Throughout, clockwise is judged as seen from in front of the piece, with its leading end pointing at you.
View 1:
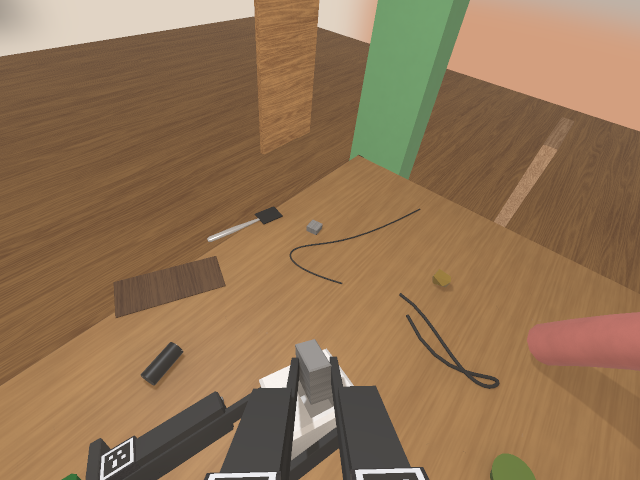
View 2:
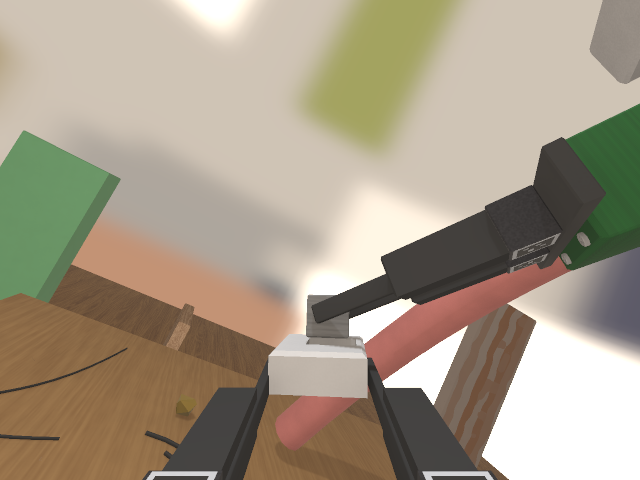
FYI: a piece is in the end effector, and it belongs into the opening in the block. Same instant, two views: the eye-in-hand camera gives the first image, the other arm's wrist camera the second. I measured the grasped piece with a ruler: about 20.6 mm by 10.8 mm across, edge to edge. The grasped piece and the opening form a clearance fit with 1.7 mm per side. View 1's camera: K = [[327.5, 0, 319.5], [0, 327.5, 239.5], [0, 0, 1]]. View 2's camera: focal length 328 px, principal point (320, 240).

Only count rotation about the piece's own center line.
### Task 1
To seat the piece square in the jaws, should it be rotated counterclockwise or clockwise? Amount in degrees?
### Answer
counterclockwise, 21 deg
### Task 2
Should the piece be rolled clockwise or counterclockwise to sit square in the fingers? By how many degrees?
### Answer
counterclockwise, 21 deg
